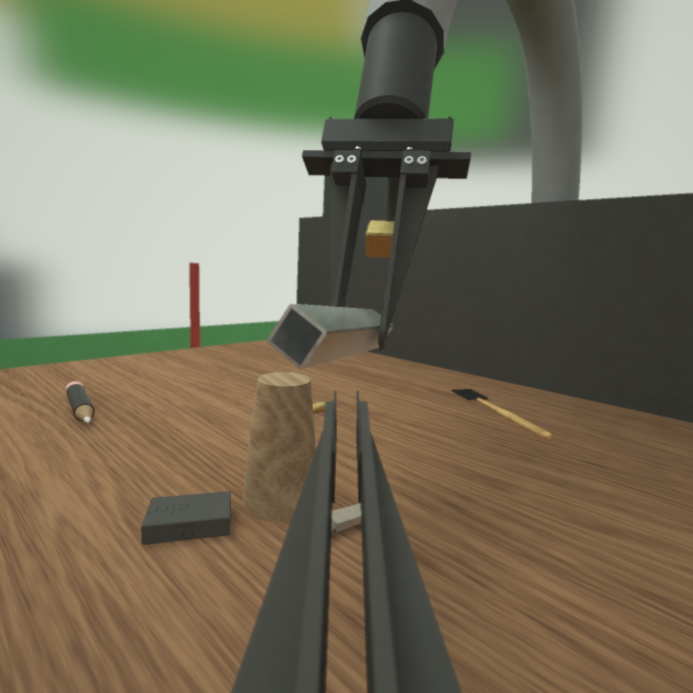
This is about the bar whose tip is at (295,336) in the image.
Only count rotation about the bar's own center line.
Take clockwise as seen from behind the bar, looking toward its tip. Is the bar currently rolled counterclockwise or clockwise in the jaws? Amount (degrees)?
counterclockwise, 31°
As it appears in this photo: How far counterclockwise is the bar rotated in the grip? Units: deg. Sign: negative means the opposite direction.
-31
